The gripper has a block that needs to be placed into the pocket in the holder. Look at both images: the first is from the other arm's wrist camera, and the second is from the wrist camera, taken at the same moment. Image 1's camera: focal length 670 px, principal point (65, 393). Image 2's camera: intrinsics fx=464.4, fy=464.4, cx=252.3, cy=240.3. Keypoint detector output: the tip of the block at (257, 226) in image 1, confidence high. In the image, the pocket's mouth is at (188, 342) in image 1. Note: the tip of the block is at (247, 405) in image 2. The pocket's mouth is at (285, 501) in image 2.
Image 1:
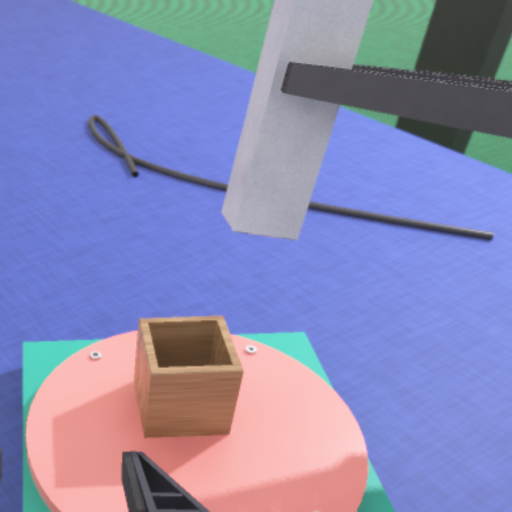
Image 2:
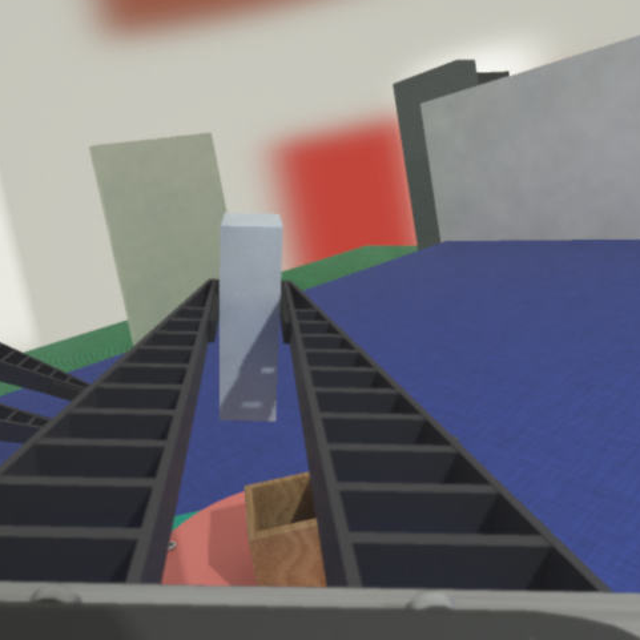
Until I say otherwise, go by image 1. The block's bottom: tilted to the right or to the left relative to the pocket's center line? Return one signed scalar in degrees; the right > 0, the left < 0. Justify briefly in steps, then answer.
Bottom at (257, 226)
50 mm back along its center line: (309, 41)
If it were straight, that would be at (294, 47)
The difference has a component of 16.5 px to the right
At about 4.03 px/mm, that's 16.5 / 4.03 = 4.1 mm
Its upper end leans asin(4.1 / 50) = 5° that way, so its bottom points to the left
Answer: -5
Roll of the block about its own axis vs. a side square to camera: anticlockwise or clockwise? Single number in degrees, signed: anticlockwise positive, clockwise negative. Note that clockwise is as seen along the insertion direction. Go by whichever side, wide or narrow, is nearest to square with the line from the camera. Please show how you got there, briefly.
Across its bottom, its midline runs from (228, 222) to (286, 231)
Square to the camera, that would run from (227, 220) to (287, 233)
So it's rolled about 17° anticlockwise
Answer: 17
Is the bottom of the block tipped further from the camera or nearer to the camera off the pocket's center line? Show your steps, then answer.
If it were straight, the block would be seen about 62° from end-on
It's seen about 76° from end-on
Its upper end leans 76 - 62 = 14° further from the camera, so its bottom points nearer to the camera
Answer: Nearer
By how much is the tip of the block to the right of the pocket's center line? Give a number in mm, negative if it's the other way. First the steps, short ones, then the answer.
Bottom at (257, 226), pocket at (188, 342)
Gap along the axis ≈ 49.0 mm
Pushed straight in, it lands at (231, 353)
Its miss has a component of 44.1 px to the right
Scale that way ≈ 2.87 px/mm
Offset = 44.1 / 2.87 = 15.4 mm
Answer: 15.4
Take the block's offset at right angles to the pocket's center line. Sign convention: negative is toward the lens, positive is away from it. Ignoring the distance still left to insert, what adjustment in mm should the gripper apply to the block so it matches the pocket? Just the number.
2.0
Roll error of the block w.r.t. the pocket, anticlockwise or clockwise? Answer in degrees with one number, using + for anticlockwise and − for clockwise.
-5
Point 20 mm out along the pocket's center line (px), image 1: (195, 296)
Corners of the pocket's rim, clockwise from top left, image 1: (148, 322), (217, 320), (233, 364), (158, 367)
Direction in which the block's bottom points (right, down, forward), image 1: [-0.13, 0.85, 0.51]
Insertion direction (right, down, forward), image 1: [0.01, 0.74, 0.68]
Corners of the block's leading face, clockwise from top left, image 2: (224, 390), (272, 391), (274, 421), (220, 420)
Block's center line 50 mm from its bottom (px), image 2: (250, 272)
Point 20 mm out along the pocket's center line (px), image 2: (275, 455)
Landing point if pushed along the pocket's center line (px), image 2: (272, 530)
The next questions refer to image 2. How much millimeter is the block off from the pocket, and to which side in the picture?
6.8 mm to the left
